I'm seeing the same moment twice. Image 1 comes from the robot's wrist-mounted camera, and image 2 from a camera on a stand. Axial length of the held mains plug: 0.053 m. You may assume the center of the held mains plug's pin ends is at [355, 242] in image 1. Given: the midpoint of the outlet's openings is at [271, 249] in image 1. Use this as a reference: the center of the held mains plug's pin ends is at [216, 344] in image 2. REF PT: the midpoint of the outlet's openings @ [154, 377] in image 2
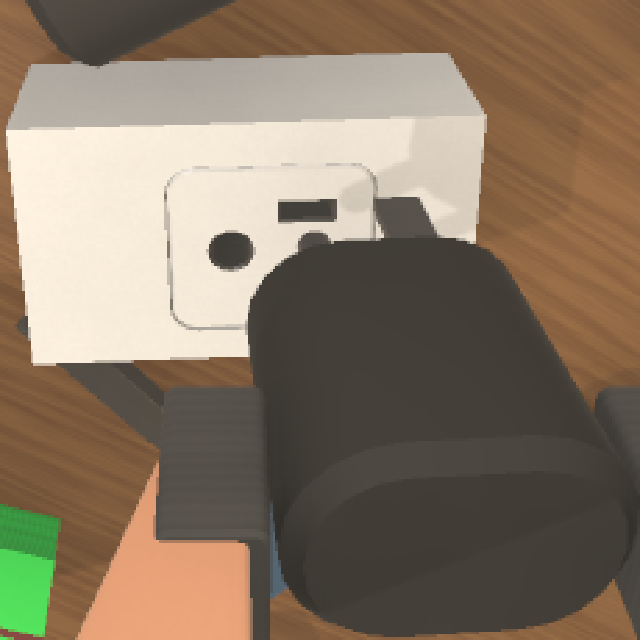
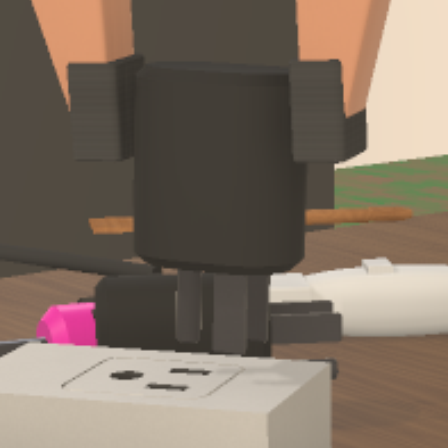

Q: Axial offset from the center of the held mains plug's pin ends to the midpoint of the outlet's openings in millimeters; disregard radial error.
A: 6.2 mm
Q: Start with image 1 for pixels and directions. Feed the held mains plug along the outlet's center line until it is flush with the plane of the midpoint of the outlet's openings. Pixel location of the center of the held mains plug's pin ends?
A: [349, 218]
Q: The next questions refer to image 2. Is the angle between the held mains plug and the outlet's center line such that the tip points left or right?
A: Left
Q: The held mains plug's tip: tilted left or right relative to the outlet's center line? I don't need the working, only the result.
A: Left
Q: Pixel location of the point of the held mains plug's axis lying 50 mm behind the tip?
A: [222, 83]
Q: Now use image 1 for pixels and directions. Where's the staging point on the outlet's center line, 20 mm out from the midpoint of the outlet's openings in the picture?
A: [282, 338]
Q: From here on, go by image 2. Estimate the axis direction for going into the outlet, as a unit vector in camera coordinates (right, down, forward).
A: [0.01, 0.95, 0.32]
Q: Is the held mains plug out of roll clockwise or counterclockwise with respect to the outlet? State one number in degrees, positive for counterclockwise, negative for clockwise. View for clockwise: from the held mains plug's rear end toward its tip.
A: -1
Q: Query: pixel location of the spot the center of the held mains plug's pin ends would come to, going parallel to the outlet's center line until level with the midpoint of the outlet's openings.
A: [216, 375]
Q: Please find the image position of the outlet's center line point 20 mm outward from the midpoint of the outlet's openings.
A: [151, 276]
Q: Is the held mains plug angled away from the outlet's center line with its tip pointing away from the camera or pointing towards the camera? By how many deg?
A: Towards, 1°
